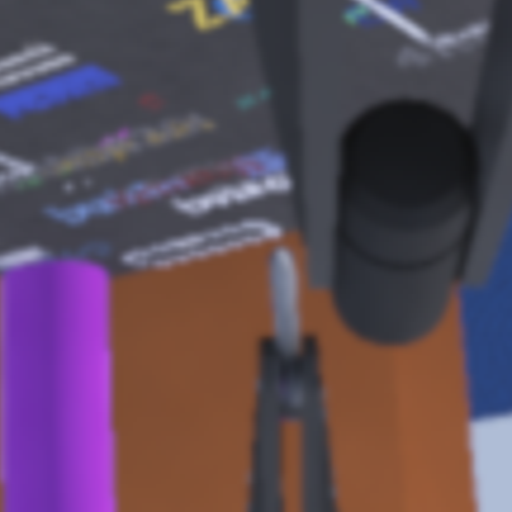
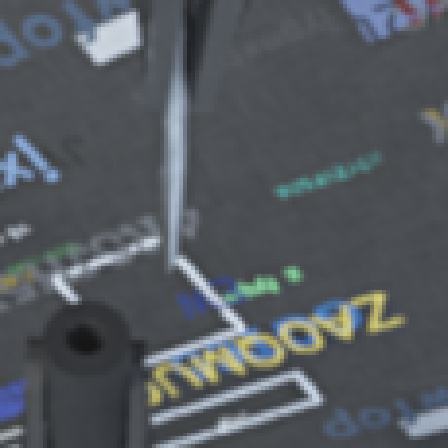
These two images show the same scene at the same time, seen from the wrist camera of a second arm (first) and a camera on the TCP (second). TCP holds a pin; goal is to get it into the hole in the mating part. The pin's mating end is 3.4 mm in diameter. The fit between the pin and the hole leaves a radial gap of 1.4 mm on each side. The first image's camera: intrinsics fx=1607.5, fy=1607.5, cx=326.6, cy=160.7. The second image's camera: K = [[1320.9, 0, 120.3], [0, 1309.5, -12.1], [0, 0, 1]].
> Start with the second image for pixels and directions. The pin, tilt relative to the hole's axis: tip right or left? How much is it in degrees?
1° right
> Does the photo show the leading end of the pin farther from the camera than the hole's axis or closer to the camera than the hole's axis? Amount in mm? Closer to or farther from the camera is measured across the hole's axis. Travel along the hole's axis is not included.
8.8 mm farther
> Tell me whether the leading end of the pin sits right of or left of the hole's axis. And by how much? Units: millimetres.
13.2 mm right
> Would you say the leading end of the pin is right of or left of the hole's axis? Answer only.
Right
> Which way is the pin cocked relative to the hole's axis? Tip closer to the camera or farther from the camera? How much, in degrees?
0°
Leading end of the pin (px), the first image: x=280, y=247
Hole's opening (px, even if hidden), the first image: x=390, y=289
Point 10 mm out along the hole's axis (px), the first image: x=386, y=315
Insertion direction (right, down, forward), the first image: [0.01, -0.41, -0.91]
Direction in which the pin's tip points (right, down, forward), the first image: [0.00, -0.40, -0.92]
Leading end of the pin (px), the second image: x=168, y=273
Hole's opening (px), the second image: x=86, y=337
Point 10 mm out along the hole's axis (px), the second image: x=86, y=303
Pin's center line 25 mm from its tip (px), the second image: x=173, y=176
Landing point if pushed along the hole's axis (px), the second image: x=166, y=296
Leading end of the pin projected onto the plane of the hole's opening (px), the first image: x=279, y=227
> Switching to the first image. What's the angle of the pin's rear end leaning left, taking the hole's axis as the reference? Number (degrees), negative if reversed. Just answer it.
-1
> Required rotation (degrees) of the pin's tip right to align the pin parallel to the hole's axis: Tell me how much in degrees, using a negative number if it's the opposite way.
1
